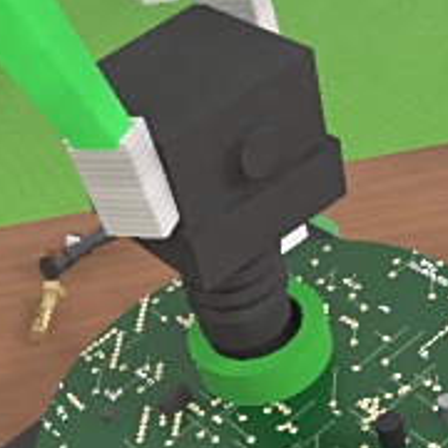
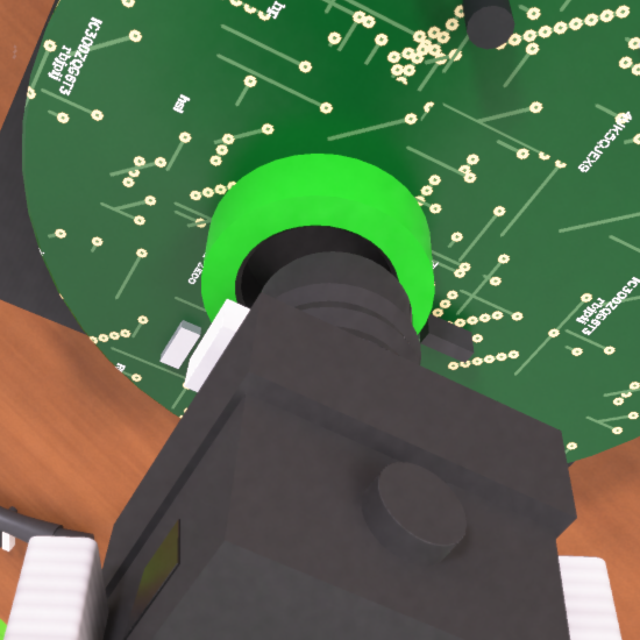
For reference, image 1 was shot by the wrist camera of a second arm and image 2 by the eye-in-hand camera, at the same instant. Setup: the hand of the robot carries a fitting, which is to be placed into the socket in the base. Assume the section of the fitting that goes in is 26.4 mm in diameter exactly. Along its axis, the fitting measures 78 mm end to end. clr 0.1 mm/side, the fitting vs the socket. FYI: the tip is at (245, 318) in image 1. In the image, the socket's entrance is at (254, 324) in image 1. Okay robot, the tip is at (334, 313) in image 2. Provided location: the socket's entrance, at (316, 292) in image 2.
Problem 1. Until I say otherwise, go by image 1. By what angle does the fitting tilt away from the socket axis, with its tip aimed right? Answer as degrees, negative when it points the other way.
-4

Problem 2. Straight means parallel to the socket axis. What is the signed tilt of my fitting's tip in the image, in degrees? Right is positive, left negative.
-4°

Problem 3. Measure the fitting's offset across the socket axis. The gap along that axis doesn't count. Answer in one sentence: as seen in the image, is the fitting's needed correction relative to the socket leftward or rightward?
Its needed correction is rightward.

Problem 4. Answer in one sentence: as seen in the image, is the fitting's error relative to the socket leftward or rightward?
Its error is leftward.

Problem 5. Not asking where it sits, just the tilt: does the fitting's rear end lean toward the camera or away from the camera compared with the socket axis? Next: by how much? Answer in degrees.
Toward, 1 degree

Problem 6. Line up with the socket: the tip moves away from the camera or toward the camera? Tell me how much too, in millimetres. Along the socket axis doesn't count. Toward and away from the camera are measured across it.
Away, 2.3 mm

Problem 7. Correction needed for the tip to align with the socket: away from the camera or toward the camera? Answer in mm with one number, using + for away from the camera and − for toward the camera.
+2.3
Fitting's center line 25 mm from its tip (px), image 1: (227, 250)
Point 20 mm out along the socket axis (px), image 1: (236, 272)
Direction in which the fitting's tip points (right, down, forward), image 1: [0.23, 0.63, 0.74]
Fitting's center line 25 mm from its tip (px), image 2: (328, 410)
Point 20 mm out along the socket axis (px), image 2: (314, 370)
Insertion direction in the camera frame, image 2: [0.07, -0.64, 0.77]
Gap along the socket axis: 5.3 mm
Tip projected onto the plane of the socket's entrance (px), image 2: (334, 293)
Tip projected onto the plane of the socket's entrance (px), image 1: (249, 331)
